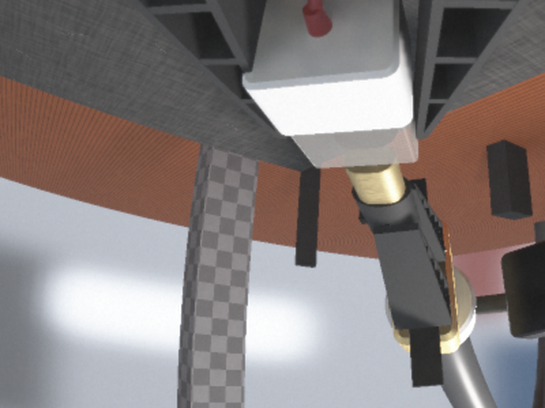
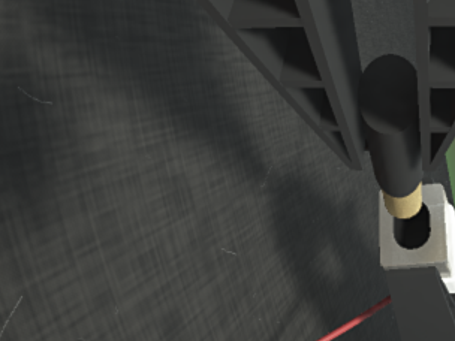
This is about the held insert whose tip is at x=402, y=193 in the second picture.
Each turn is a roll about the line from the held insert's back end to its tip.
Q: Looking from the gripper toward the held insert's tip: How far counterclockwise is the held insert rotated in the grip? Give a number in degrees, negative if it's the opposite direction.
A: +4
